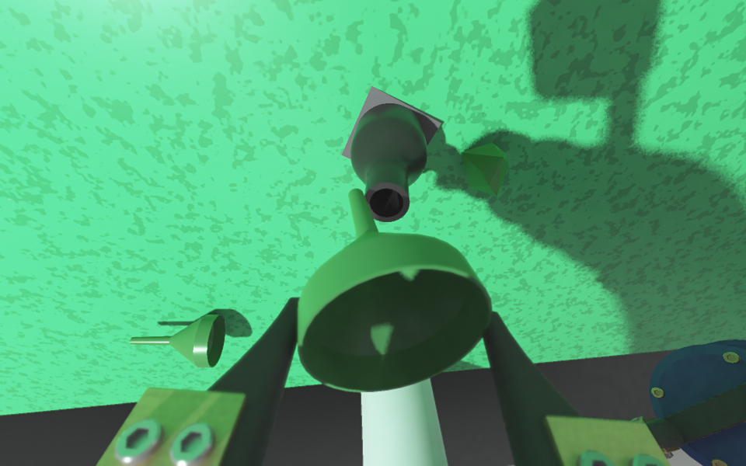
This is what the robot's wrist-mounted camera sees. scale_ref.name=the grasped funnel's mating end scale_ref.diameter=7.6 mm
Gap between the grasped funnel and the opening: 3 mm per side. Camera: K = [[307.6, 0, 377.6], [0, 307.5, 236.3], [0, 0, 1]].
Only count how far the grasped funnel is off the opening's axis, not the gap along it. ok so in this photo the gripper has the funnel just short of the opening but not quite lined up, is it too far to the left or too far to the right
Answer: too far to the left
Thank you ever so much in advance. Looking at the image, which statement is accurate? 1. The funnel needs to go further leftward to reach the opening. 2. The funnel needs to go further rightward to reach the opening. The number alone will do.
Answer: 2
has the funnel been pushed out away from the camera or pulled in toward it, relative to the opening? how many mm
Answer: pulled in toward the camera, 3 mm
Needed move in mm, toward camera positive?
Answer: -3 mm
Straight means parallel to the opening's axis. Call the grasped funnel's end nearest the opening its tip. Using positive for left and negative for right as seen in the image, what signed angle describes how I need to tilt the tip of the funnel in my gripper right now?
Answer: -14°
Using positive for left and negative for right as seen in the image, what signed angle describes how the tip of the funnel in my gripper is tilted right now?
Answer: 14°
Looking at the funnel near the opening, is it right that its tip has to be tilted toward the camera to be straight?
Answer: Yes
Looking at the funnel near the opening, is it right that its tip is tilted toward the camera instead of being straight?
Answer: No
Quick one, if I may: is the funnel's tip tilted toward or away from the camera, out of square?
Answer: Away
